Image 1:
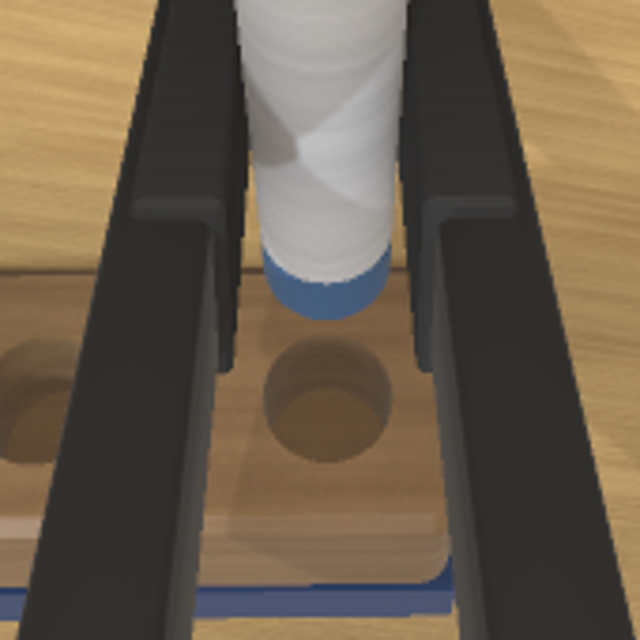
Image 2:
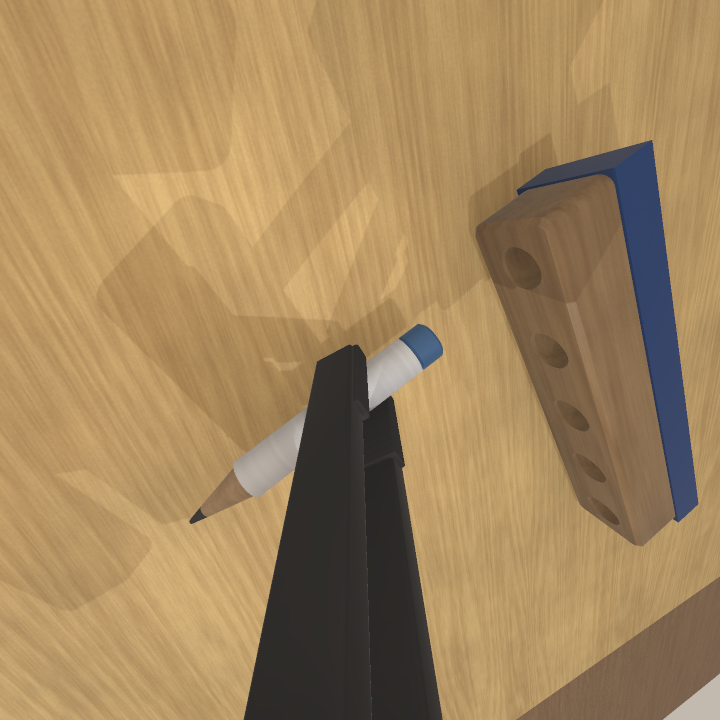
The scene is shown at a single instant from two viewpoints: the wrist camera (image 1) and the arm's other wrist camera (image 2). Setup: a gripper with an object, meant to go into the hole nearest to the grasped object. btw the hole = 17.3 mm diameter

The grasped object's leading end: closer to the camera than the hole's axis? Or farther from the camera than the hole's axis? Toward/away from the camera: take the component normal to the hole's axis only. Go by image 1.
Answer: closer

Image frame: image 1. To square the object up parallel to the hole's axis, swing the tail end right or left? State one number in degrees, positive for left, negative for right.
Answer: -1

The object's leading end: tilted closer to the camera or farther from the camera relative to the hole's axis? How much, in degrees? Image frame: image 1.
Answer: 0°
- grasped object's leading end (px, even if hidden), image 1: (327,264)
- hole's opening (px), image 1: (327,396)
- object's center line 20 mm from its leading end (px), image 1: (325,168)
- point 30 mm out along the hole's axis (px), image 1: (327,299)
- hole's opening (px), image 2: (520,269)
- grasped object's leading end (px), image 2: (431,338)
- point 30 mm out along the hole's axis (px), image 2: (455,317)
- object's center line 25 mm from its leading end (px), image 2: (372,383)
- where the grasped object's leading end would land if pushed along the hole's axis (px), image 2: (523,269)
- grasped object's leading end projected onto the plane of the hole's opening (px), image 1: (326,405)
